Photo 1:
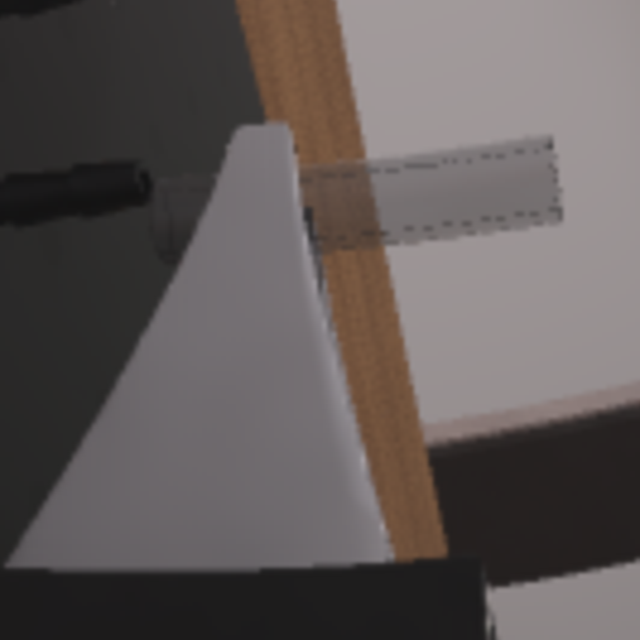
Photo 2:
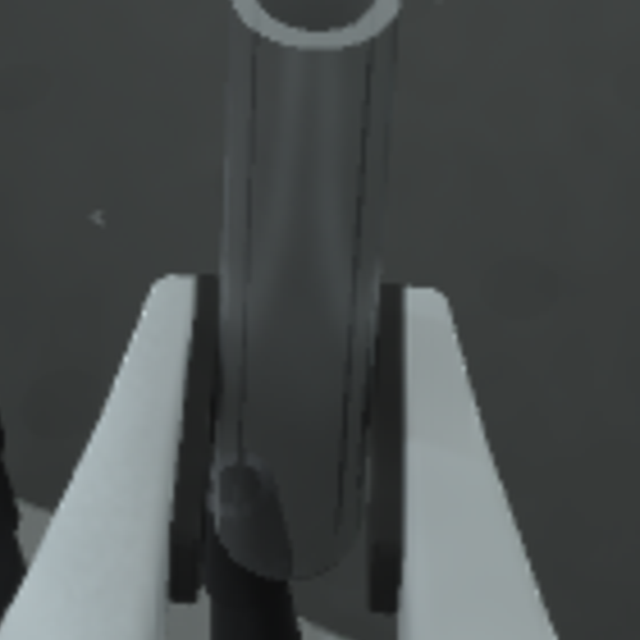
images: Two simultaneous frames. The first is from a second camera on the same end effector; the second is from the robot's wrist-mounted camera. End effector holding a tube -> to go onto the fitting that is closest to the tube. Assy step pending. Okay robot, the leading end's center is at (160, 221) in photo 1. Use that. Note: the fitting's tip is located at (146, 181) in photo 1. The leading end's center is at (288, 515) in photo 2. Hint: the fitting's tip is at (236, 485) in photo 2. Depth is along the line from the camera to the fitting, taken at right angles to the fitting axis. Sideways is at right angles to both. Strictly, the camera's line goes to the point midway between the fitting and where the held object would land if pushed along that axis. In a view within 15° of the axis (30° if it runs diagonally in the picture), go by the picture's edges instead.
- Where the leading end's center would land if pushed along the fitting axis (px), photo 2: (288, 522)
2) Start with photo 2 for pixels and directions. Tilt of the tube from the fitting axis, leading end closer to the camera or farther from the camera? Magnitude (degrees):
1° farther
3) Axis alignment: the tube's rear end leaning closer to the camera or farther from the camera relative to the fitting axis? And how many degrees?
1° closer
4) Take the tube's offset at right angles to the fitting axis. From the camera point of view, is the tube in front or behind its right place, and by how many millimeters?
In front, 3 mm
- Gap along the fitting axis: 1 mm
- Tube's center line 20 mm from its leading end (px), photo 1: (363, 203)
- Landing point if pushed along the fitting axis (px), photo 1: (155, 222)
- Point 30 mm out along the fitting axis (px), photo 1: (446, 125)
